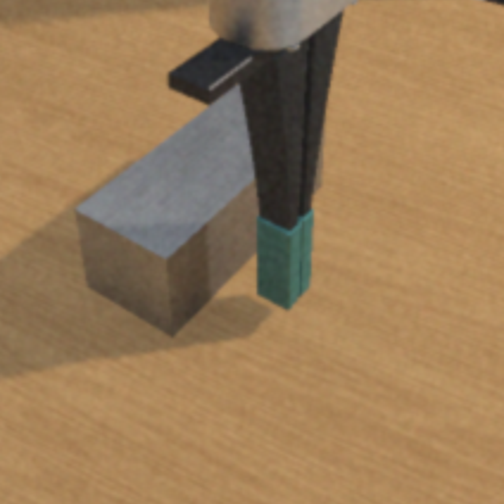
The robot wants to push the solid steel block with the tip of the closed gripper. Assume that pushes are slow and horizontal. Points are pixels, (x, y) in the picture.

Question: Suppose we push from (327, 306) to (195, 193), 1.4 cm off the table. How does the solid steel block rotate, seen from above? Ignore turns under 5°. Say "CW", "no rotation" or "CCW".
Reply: no rotation
